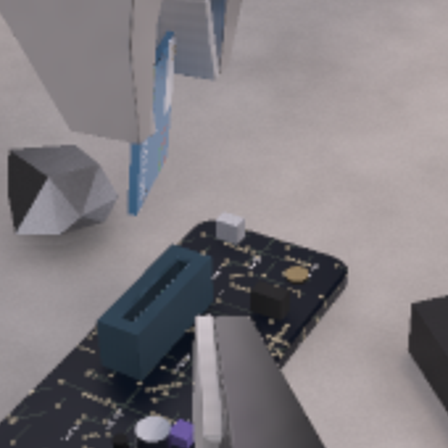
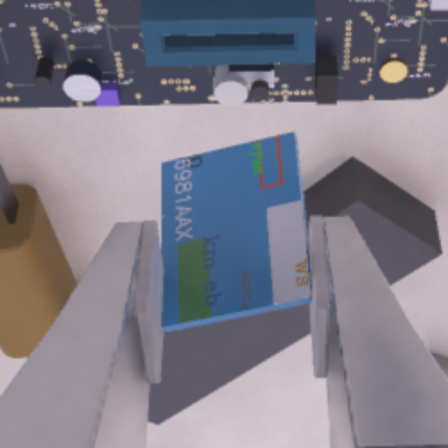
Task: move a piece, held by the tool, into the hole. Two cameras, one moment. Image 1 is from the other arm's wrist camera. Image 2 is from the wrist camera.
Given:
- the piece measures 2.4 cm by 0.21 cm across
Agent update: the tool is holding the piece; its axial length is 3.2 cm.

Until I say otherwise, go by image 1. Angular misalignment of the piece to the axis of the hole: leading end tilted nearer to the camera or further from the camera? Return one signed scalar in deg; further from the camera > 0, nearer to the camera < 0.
2

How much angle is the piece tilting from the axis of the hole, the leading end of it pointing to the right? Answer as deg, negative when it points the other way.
-7

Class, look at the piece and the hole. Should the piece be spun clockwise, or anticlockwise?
clockwise

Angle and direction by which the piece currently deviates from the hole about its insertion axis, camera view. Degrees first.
16° counterclockwise

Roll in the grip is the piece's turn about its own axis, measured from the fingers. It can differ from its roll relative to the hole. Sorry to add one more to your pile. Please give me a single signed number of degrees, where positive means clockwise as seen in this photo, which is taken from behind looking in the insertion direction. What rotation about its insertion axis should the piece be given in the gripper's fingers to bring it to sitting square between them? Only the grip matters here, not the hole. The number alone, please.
16

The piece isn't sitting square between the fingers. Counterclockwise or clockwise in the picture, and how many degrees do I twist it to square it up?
Clockwise, 16°

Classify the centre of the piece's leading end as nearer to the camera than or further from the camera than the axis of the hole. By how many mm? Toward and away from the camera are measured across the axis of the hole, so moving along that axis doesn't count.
0.1 mm further
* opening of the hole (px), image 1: [155, 287]
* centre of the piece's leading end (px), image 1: [147, 185]
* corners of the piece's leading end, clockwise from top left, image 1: [158, 156], [167, 157], [136, 216], [127, 214]
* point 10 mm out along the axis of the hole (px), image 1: [152, 253]
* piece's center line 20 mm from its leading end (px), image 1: [152, 107]
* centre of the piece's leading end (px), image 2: [228, 149]
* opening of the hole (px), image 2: [229, 42]
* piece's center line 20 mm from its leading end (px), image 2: [233, 248]
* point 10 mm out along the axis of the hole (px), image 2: [229, 77]
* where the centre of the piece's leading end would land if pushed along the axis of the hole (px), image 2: [230, 42]
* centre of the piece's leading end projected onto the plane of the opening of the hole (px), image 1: [155, 287]

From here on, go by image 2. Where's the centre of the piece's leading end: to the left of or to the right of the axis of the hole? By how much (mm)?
0.1 mm right
